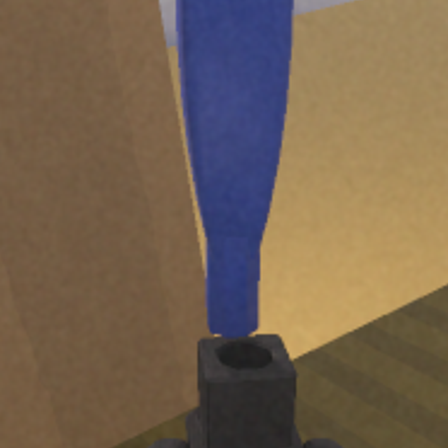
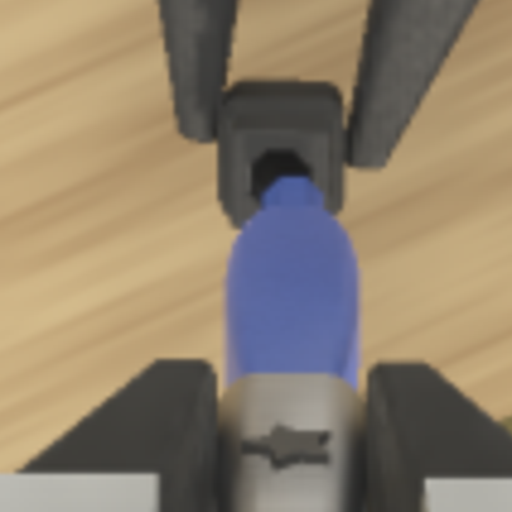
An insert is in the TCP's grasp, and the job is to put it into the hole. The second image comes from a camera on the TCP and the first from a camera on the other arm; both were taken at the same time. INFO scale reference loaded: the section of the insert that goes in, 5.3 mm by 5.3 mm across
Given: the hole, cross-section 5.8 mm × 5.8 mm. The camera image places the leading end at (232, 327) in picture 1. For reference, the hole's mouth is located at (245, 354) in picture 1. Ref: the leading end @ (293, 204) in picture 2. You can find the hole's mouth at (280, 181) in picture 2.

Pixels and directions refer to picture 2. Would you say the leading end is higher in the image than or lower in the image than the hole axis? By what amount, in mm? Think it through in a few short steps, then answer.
Leading end at (293, 204), hole at (280, 181)
Gap along the axis ≈ 2.5 mm
Pushed straight in, it lands at (293, 198)
Its miss has a component of 16.9 px down in the image
Scale that way ≈ 10.46 px/mm
Offset = 16.9 / 10.46 = 1.6 mm
Final answer: lower, 1.6 mm
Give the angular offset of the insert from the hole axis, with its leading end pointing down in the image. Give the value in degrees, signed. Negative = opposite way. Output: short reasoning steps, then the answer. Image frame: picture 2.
Leading end at (293, 204)
50 mm back along its center line: (291, 416)
If it were straight, that would be at (291, 382)
The difference has a component of 34.8 px down in the image
At about 15.37 px/mm, that's 34.8 / 15.37 = 2.3 mm
Its rear end leans asin(2.3 / 50) = 3° that way, so its leading end points up in the image
Final answer: -3
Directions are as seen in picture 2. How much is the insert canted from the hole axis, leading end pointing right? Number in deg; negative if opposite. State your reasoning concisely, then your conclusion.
Leading end at (293, 204)
50 mm back along its center line: (291, 416)
If it were straight, that would be at (291, 382)
The difference has a component of 0.1 px left
At about 16.41 px/mm, that's 0.1 / 16.41 = 0.0 mm
Its rear end leans asin(0.0 / 50) = 0° that way
Final answer: 0
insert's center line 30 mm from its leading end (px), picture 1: (232, 19)
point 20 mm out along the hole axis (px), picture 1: (248, 167)
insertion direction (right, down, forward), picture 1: [-0.02, 0.86, 0.51]
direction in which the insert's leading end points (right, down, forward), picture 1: [-0.01, 0.88, 0.47]
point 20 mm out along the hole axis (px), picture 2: (278, 231)
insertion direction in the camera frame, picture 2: [0.00, -0.25, 0.97]
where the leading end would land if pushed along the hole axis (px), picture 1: (232, 348)
